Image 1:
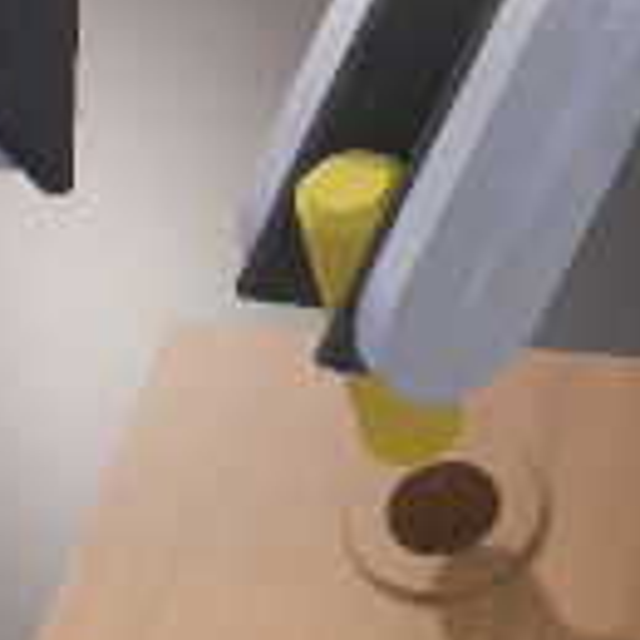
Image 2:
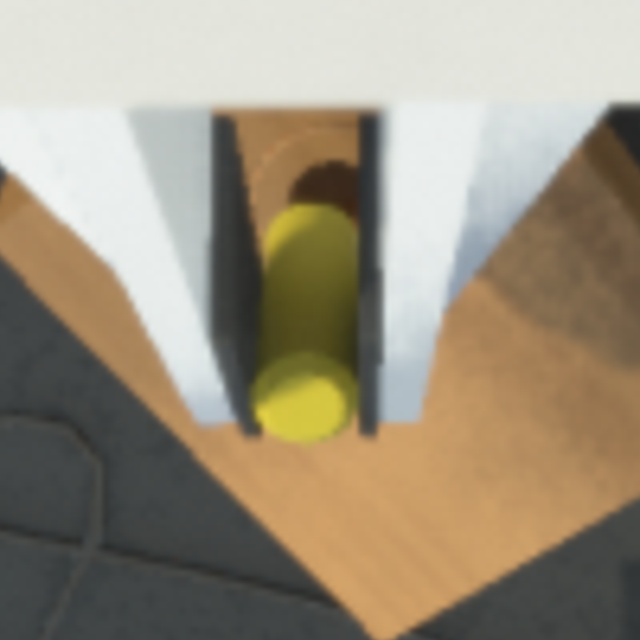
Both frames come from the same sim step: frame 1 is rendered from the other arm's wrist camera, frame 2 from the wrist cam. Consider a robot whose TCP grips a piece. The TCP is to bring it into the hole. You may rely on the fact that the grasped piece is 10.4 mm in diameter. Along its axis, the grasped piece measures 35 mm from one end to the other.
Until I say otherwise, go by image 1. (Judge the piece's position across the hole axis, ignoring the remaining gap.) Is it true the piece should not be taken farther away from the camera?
Yes
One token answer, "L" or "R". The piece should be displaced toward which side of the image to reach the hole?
R
